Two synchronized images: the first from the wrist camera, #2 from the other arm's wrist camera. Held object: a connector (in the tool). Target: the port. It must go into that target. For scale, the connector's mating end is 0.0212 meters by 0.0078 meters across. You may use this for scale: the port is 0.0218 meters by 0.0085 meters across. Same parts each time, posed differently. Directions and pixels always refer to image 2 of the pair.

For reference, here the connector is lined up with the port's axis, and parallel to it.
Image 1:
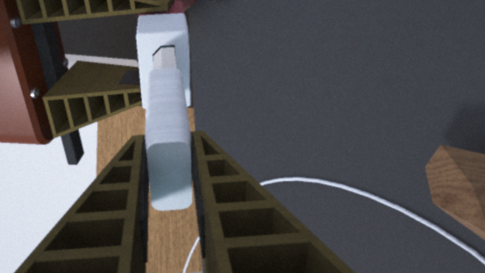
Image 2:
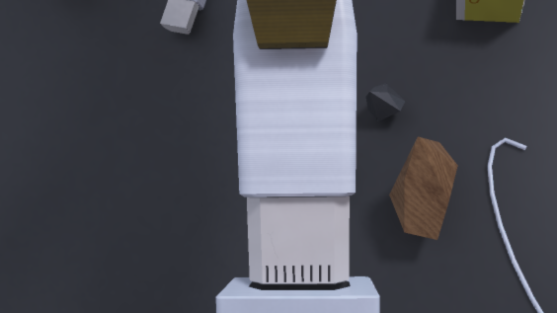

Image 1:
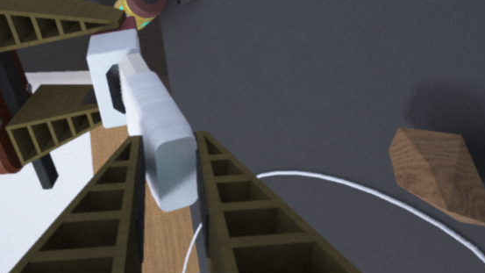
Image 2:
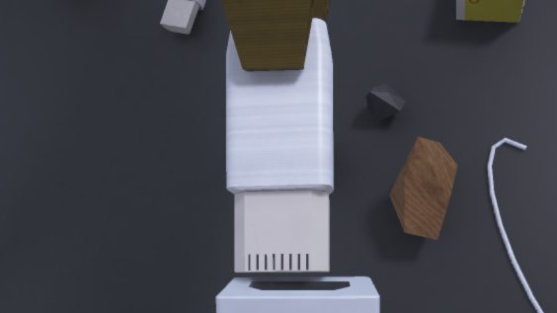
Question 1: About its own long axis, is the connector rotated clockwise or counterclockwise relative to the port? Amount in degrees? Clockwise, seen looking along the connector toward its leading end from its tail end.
Clockwise, 5°
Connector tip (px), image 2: (281, 272)
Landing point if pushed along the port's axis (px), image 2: (281, 281)

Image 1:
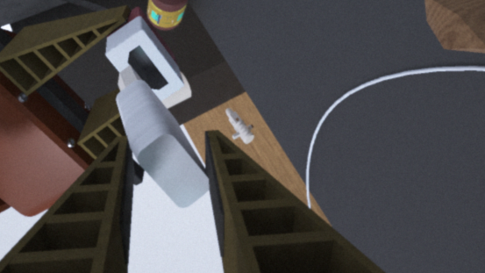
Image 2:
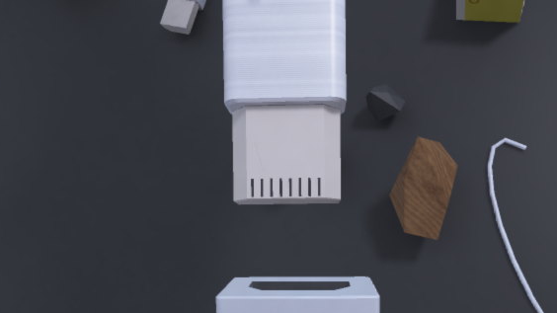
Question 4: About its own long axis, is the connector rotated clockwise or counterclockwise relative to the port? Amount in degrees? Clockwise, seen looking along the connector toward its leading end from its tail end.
0°
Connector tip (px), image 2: (287, 201)
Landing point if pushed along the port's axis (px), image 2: (289, 289)
